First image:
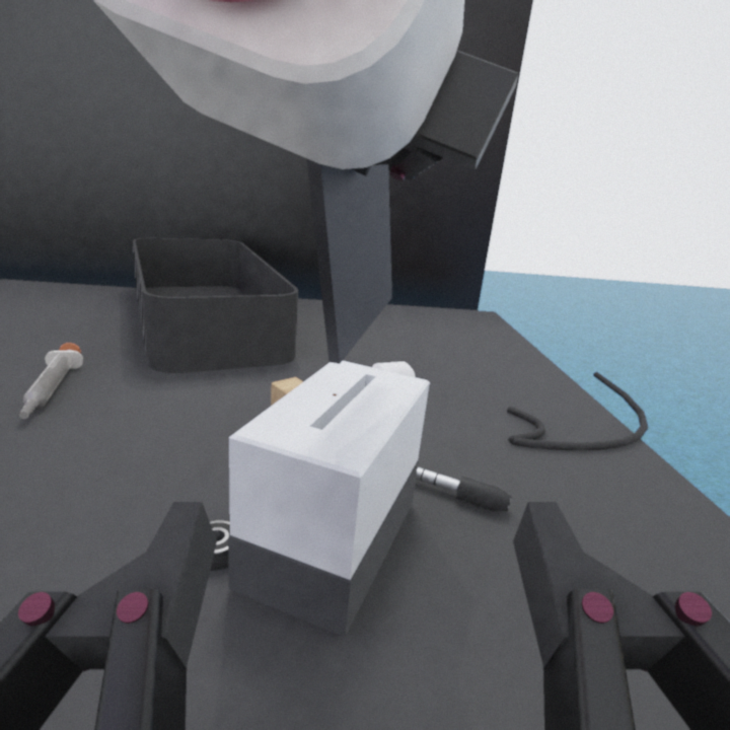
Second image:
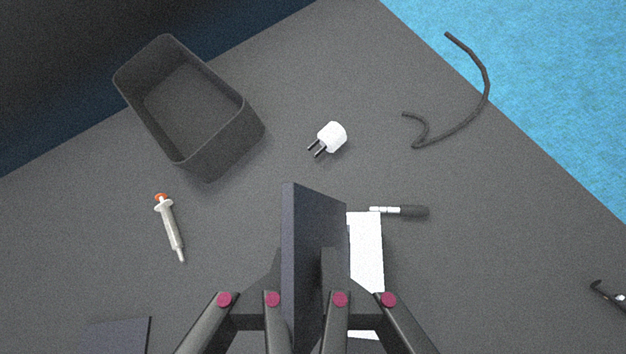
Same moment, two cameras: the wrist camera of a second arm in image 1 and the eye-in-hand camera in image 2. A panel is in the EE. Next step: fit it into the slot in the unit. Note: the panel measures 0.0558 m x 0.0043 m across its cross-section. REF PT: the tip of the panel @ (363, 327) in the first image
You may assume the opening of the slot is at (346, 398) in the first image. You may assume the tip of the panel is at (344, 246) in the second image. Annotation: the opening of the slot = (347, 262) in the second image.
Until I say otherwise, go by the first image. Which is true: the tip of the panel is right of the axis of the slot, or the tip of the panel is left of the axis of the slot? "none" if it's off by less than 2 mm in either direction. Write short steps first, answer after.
Leading end at (363, 327), slot at (346, 398)
Gap along the axis ≈ 29.2 mm
Pushed straight in, it lands at (357, 393)
Its miss has a component of 10.2 px right
Scale that way ≈ 2.42 px/mm
Offset = 10.2 / 2.42 = 4.2 mm
Answer: Right
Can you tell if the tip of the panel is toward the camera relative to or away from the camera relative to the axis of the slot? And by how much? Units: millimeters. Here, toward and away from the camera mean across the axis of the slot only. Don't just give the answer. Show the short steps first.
Leading end at (363, 327), slot at (346, 398)
Gap along the axis ≈ 29.2 mm
Pushed straight in, it lands at (357, 393)
Its miss has a component of 5.8 px away from the camera
Scale that way ≈ 1.04 px/mm
Offset = 5.8 / 1.04 = 5.6 mm
Answer: Away, 5.6 mm
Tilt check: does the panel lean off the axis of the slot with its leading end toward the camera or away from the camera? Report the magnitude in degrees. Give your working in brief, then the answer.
If it were straight, the panel would be seen about 72° from end-on
It's seen about 61° from end-on
Its rear end leans 72 - 61 = 11° toward the camera, so its leading end points away from the camera
Answer: Away, 11°
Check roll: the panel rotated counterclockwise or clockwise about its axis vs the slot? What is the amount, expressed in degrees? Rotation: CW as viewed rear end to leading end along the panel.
0°
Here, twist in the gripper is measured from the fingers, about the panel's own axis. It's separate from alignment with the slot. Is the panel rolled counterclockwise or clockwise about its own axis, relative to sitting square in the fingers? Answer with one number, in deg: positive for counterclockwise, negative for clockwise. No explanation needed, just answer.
+1
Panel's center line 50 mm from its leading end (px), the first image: (355, 199)
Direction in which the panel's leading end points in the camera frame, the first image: [0.05, 0.84, 0.54]
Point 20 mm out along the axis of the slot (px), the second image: (343, 259)
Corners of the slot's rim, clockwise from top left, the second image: (343, 224), (350, 224), (351, 305), (343, 304)
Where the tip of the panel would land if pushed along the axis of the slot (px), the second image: (349, 252)
